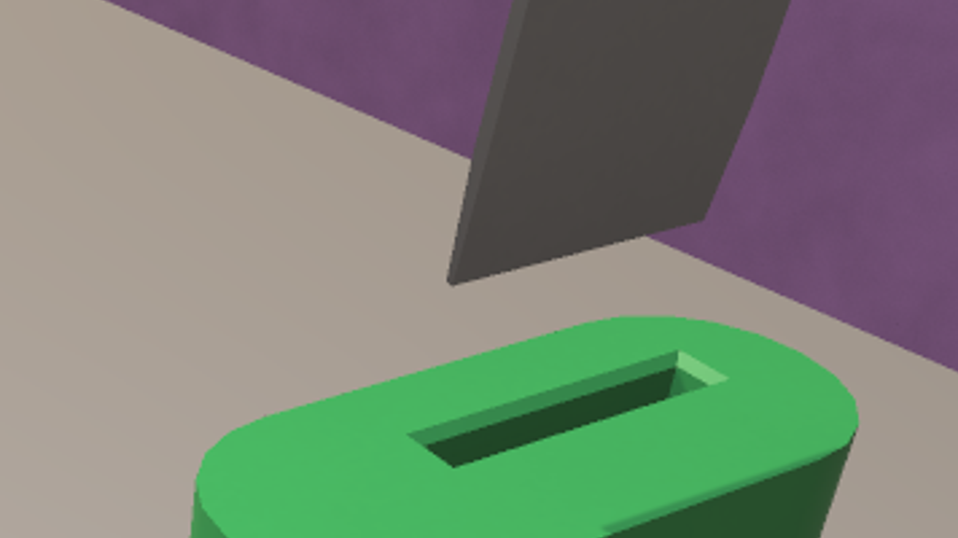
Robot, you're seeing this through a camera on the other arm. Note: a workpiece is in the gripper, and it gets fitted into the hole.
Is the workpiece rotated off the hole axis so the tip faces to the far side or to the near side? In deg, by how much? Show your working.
If it were straight, the workpiece would be seen about 66° from end-on
It's seen about 62° from end-on
Its back end leans 66 - 62 = 4° to the near side, so its tip points to the far side
Answer: far side, 4°

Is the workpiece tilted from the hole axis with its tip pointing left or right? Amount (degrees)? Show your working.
Tip at (579, 250)
10 mm back along its center line: (629, 91)
If it were straight, that would be at (616, 84)
The difference has a component of 14.4 px right
At about 18.55 px/mm, that's 14.4 / 18.55 = 0.8 mm
Its back end leans asin(0.8 / 10) = 5° that way, so its tip points left
Answer: left, 5°

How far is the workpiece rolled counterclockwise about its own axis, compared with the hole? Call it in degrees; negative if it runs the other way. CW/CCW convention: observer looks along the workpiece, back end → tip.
-1

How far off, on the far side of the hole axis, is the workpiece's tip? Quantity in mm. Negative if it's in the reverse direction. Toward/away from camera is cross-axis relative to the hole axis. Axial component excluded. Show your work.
Tip at (579, 250), hole at (572, 405)
Gap along the axis ≈ 11.8 mm
Pushed straight in, it lands at (540, 423)
Its miss has a component of 23.2 px to the near side
Scale that way ≈ 7.63 px/mm
Offset = 23.2 / 7.63 = 3.0 mm
Answer: -3.0
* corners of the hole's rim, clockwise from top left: (422, 436), (679, 356), (714, 376), (455, 459)
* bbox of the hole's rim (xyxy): [422, 356, 714, 459]
